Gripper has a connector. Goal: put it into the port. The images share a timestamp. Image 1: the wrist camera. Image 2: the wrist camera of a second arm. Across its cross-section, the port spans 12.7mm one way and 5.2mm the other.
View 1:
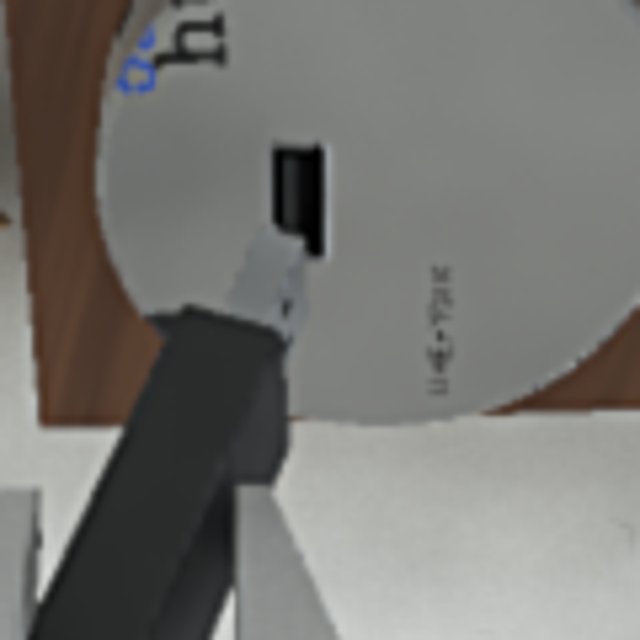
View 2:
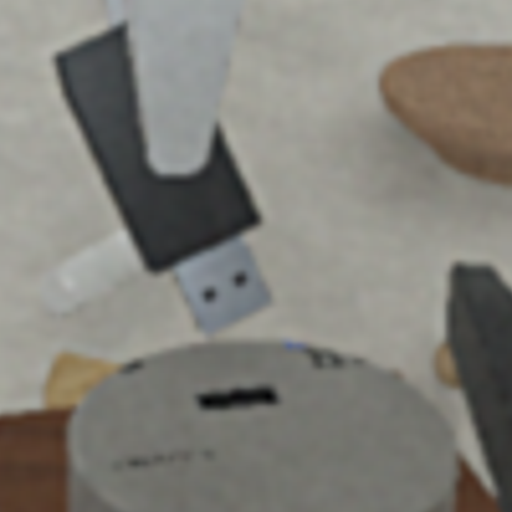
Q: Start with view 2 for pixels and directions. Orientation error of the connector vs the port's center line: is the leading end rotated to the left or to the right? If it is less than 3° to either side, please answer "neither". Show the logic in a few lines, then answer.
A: Leading end at [237, 319]
30 mm back along its center line: [155, 141]
If it were straight, that would be at [246, 135]
The difference has a component of 93.1 px to the left
At about 6.74 px/mm, that's 93.1 / 6.74 = 13.8 mm
Its tail end leans asin(13.8 / 30) = 27° that way, so its leading end points to the right
Answer: Right

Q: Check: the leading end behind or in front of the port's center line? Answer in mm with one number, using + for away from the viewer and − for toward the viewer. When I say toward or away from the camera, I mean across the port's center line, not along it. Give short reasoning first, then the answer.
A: View 2: leading end at [237, 319], port at [237, 398]
View 1: leading end at [284, 271], port at [299, 202]
Let g be the gap along the axis, d the offset away from view 2's camera, and s the offset to the right in view 2
s ≈ -0.6 mm
In view 2 it looks 12.2 mm out along the axis: 0.86 g + 0.51 d = 12.2
In view 1 it looks -2.0 mm across the axis (right is positive): -0.92 d + 0.38 s = -2.0
Solving: g = 13.0 mm, d = 1.9 mm
Answer: 1.9

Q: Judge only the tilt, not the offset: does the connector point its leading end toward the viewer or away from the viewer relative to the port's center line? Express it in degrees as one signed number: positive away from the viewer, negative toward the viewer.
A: -17

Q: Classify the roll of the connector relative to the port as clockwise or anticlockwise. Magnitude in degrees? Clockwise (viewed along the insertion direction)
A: Clockwise, 2°
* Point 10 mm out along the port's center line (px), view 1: [304, 254]
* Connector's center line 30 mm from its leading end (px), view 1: [163, 545]
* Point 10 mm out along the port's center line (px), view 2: [240, 342]
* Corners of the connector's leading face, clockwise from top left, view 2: [200, 334], [269, 300], [275, 303], [204, 337]
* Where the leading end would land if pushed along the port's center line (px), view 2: [234, 392]
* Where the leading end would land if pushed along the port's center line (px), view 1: [278, 203]
